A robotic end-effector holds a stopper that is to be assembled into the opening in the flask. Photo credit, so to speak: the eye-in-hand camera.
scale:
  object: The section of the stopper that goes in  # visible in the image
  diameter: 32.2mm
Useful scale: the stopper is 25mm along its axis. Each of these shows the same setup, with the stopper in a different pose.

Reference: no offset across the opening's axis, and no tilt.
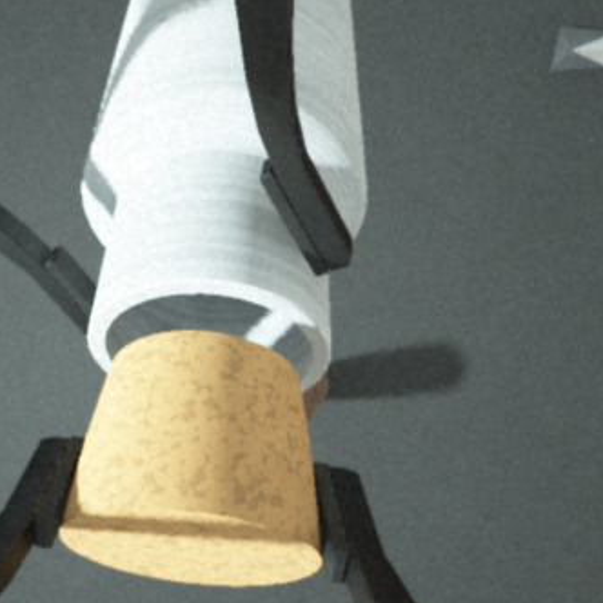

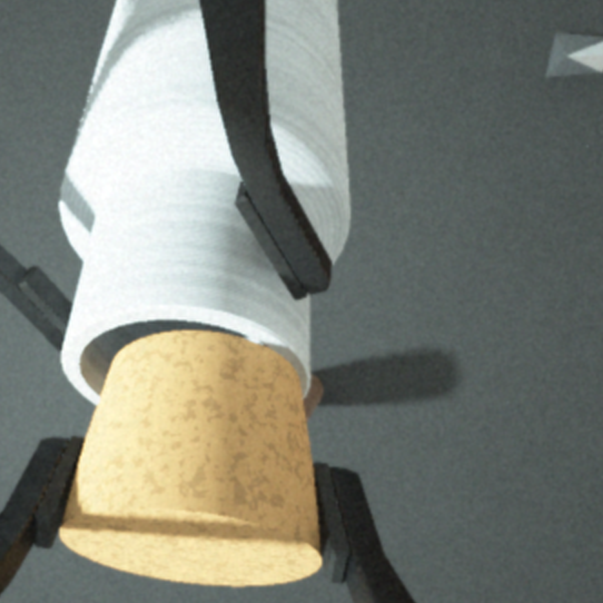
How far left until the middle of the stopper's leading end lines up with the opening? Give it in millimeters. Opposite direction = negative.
3.2
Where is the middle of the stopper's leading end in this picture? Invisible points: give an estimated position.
(204, 383)
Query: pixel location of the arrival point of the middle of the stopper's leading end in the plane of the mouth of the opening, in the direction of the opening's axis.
(204, 382)

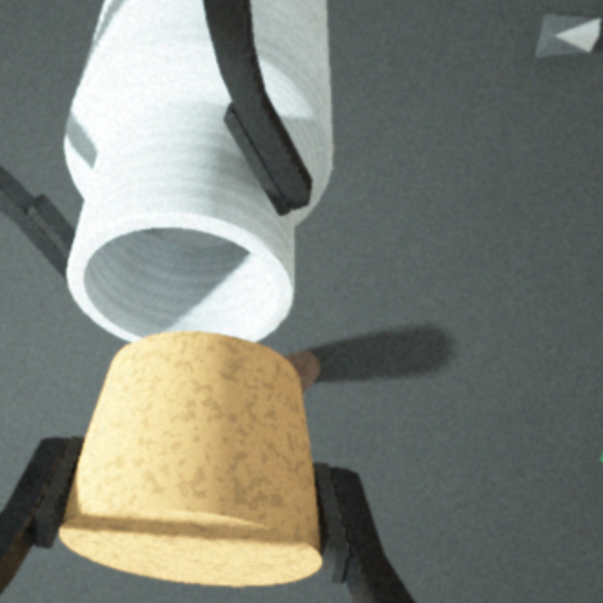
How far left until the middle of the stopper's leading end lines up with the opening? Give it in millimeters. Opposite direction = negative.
5.7
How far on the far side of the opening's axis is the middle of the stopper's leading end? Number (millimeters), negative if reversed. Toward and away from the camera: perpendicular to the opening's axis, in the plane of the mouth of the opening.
0.0
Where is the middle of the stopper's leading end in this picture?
(204, 383)
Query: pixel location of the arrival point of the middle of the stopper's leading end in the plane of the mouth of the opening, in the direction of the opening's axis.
(212, 298)

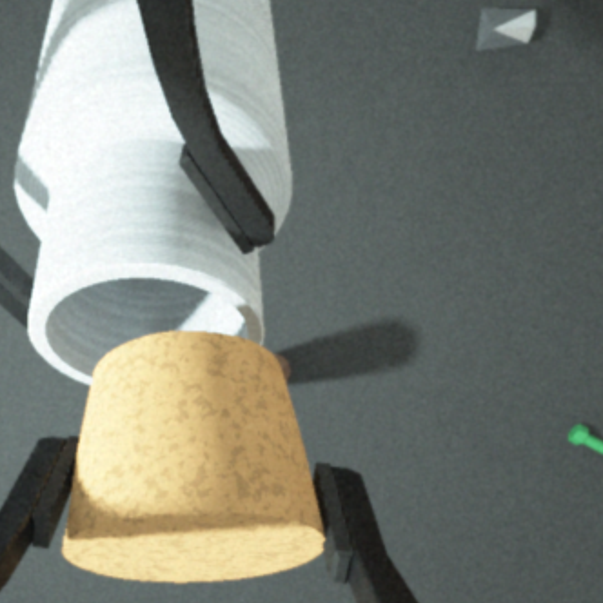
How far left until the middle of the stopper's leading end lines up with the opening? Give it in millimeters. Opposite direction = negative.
6.7
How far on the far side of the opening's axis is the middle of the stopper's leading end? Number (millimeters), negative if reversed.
-1.0
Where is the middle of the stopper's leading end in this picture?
(187, 382)
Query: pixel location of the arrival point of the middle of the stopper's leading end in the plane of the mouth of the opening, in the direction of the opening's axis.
(187, 338)

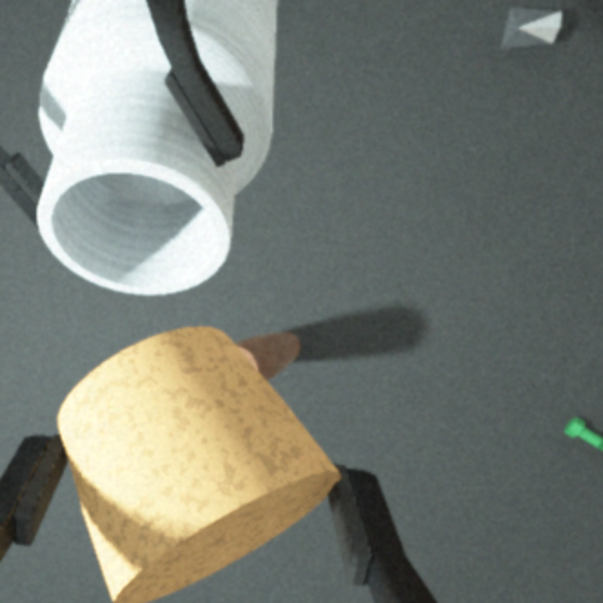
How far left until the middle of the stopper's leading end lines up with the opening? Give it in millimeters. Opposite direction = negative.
7.0
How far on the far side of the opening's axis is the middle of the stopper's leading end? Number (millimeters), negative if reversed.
-8.8
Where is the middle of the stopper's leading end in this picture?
(148, 388)
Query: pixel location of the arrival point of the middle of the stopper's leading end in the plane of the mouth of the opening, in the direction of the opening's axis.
(175, 211)

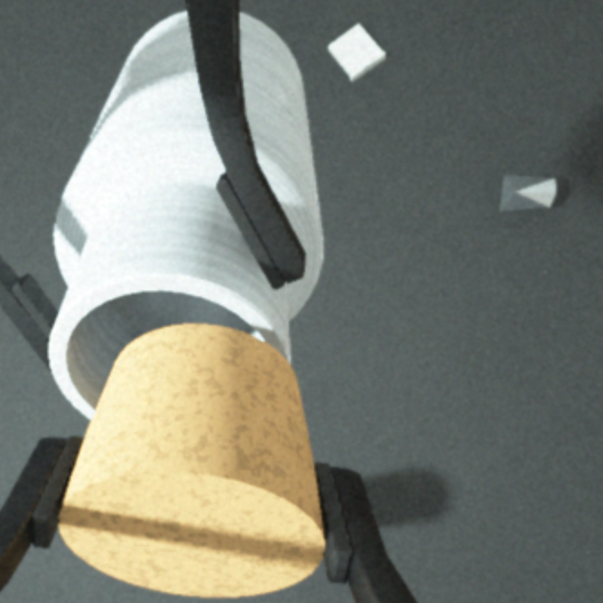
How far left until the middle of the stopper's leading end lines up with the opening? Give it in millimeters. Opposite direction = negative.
5.9
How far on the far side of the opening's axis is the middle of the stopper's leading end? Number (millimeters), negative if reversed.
1.2
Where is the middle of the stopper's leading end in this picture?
(203, 388)
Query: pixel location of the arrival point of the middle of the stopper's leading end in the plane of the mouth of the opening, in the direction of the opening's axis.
(204, 382)
